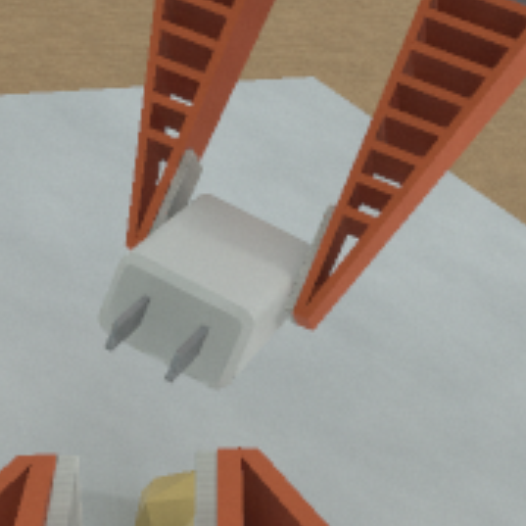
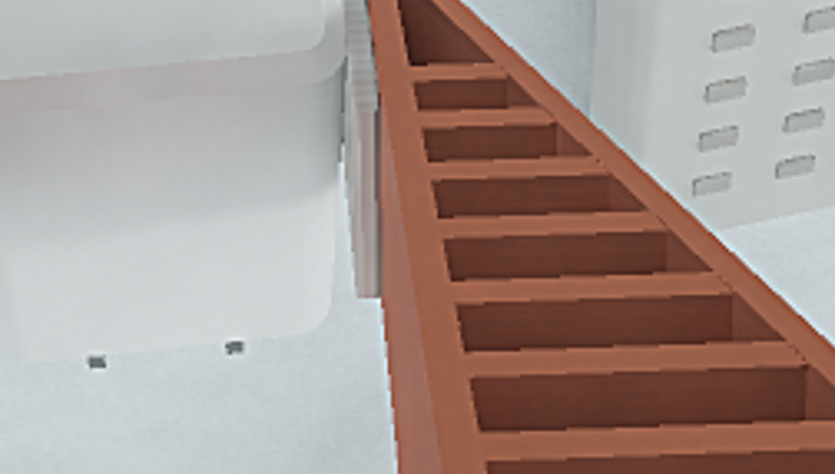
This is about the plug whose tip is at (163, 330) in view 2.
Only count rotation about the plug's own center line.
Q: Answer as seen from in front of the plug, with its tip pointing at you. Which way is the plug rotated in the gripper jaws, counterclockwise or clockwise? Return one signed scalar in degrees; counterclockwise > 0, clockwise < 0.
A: -5

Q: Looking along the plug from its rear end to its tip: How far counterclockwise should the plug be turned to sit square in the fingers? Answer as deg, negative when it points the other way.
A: -5

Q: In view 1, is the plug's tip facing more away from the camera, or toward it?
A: Toward
